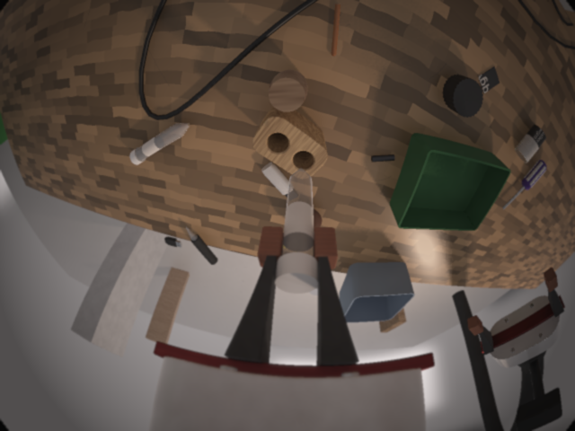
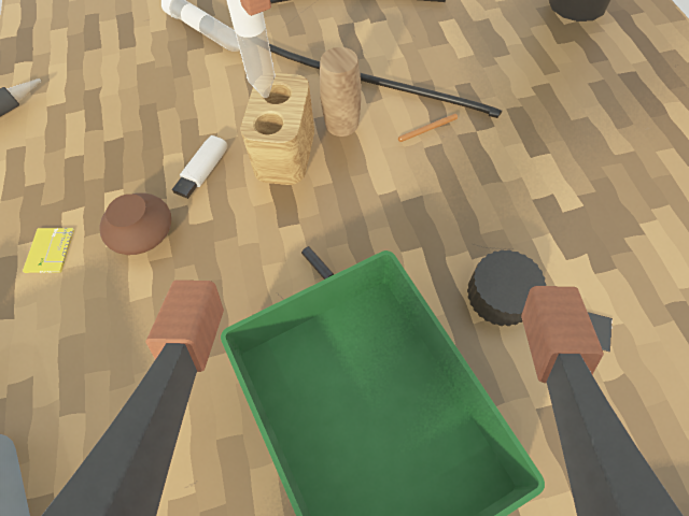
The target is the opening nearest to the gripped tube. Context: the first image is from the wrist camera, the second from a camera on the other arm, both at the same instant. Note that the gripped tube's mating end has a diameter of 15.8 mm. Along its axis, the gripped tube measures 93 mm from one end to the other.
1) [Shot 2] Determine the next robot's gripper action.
Shift the gripped tube 1.9 mm left and 2.3 mm closer to the camera. Then push it straight in.
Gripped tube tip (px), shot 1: (300, 170)
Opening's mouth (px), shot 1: (303, 160)
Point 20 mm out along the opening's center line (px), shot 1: (303, 173)
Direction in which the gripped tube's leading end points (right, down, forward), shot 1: [0.07, -0.68, 0.73]
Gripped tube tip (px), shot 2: (265, 95)
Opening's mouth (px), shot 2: (268, 122)
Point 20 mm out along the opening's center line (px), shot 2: (262, 98)
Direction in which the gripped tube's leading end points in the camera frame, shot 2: [0.03, 0.46, 0.89]
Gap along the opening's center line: 19.8 mm
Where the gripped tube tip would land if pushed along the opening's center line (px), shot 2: (271, 119)
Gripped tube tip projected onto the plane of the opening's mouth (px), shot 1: (301, 158)
